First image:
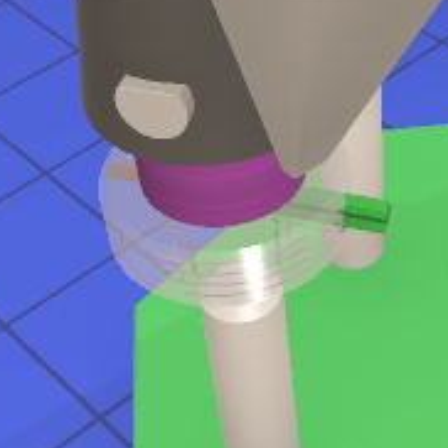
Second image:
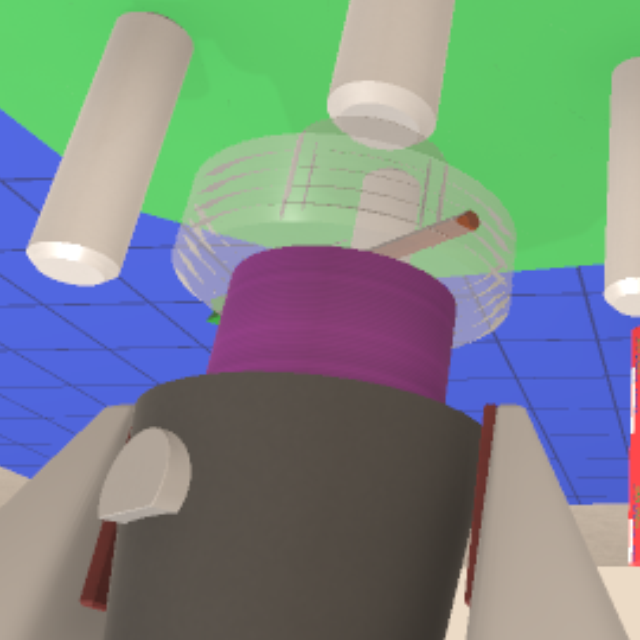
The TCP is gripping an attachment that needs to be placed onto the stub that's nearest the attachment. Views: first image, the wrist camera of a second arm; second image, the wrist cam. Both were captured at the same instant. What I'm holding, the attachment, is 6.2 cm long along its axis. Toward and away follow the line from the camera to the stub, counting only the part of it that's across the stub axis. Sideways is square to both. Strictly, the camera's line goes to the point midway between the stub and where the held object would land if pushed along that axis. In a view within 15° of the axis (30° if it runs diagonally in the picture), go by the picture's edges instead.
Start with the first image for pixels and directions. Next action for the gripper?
It's lined up and straight, so push it straight on.
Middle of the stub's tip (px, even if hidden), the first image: (239, 282)
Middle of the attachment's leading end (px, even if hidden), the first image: (236, 260)
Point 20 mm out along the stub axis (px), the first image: (227, 196)
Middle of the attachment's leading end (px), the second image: (373, 159)
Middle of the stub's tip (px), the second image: (379, 127)
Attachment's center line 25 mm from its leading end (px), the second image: (341, 331)
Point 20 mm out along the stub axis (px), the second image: (355, 255)
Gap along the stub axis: 5 mm
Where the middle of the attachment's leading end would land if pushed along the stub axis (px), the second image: (379, 127)
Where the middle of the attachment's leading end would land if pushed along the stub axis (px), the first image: (239, 282)
